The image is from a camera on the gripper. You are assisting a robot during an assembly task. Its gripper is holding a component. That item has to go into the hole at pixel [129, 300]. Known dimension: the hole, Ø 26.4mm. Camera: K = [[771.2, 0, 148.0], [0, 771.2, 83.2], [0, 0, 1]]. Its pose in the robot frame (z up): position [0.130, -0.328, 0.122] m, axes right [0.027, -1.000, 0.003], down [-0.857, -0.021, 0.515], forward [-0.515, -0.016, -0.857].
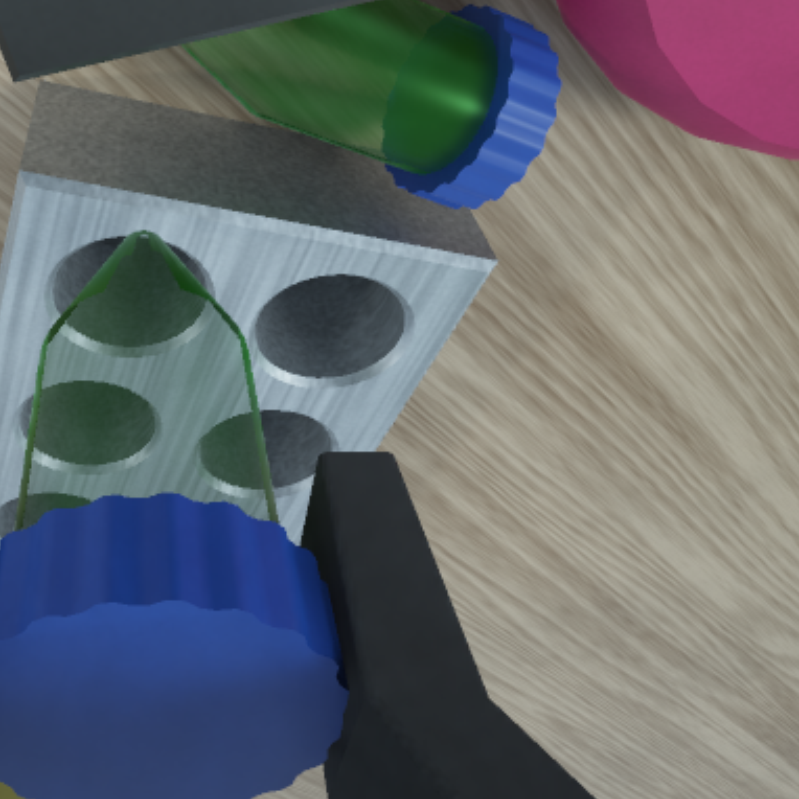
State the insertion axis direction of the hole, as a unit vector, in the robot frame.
[0.00, 0.00, -1.00]
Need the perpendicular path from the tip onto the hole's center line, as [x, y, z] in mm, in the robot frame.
[-18.0, 1.9, 0.0]
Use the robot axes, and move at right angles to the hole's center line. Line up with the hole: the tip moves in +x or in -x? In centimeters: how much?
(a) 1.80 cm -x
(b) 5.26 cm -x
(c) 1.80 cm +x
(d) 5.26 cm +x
a
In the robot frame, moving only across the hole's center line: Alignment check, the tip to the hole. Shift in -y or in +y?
+y
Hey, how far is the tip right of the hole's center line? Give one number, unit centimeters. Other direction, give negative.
0.20
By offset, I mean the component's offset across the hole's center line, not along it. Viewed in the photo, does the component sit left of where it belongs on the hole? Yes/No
No
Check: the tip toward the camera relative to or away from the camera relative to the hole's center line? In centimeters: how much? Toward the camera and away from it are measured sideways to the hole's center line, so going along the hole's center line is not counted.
toward, 1.80 cm
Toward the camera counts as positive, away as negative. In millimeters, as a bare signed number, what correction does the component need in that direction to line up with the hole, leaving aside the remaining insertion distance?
-18.0
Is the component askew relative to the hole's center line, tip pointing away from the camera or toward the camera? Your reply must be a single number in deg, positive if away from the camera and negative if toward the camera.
5
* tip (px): [143, 247]
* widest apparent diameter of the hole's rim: 155 px
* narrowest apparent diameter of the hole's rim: 110 px
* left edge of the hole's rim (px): [51, 299]
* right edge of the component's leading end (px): [164, 248]
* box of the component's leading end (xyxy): [121, 230, 164, 265]
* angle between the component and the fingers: 7°
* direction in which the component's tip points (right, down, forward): [-0.01, -0.44, 0.90]
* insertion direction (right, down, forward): [0.00, -0.52, 0.86]
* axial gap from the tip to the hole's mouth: 0.66 cm
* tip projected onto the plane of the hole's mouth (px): [143, 218]
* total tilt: 5°
